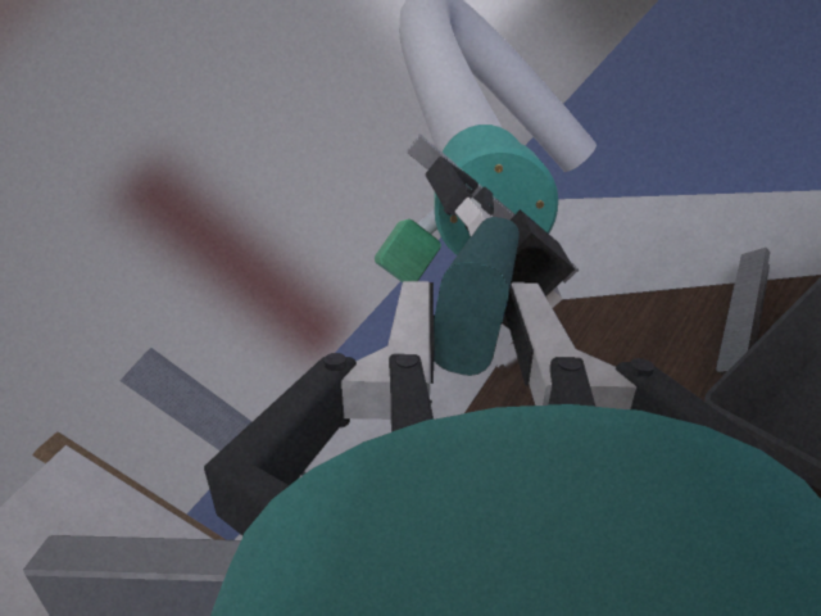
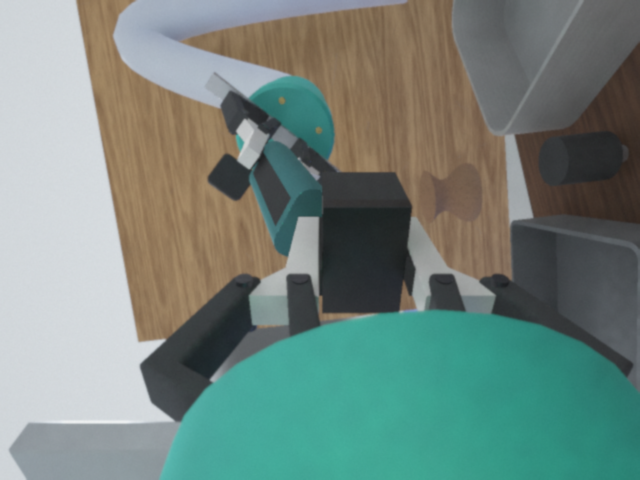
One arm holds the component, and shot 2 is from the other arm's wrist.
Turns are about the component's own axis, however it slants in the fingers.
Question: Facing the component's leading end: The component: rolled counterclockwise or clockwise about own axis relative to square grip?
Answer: Counterclockwise
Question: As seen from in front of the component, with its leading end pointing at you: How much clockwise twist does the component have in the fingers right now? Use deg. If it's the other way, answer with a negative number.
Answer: -9
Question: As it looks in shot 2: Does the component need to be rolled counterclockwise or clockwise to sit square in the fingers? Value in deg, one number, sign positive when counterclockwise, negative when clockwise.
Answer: -9
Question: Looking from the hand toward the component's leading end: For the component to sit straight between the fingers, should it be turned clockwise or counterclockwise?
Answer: Counterclockwise
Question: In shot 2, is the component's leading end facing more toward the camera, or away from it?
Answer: Toward
